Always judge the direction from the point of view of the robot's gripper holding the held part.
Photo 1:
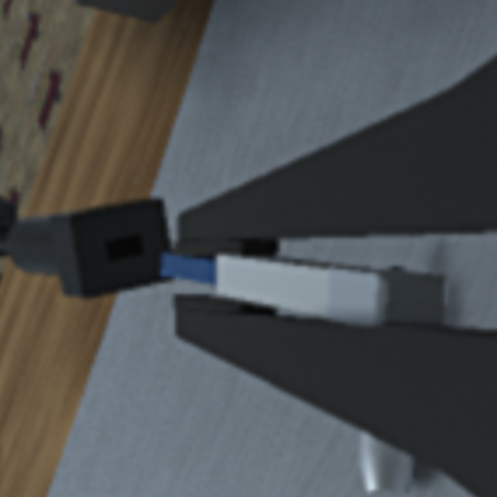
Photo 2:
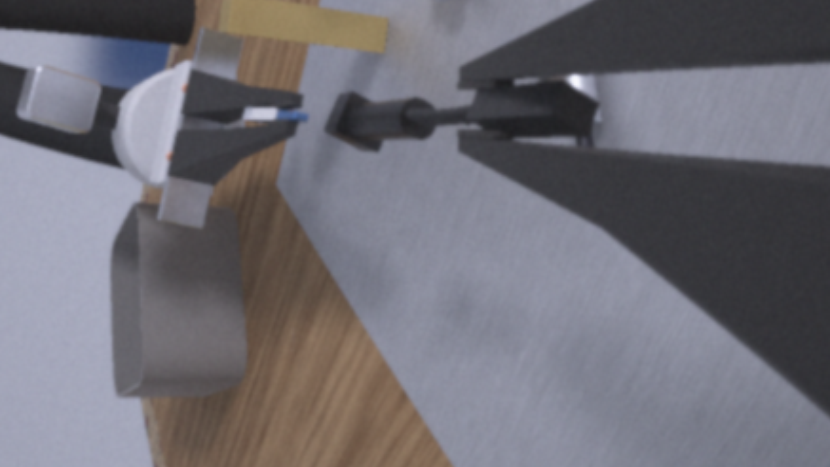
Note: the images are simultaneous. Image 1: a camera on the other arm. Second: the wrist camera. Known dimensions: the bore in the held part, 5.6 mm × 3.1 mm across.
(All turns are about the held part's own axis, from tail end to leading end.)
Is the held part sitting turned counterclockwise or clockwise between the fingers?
clockwise
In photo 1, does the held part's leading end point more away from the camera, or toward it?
toward
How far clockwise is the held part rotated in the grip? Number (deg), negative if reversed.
25
